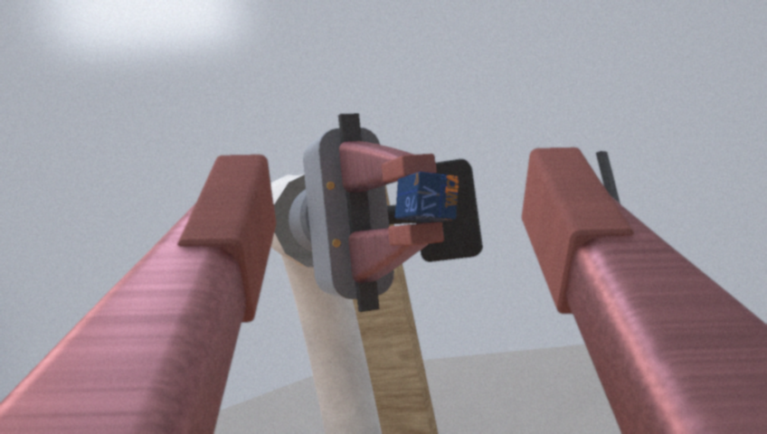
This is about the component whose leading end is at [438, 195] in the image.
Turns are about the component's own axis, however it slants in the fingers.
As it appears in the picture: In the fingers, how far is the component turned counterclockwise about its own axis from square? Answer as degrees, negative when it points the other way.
-11.1
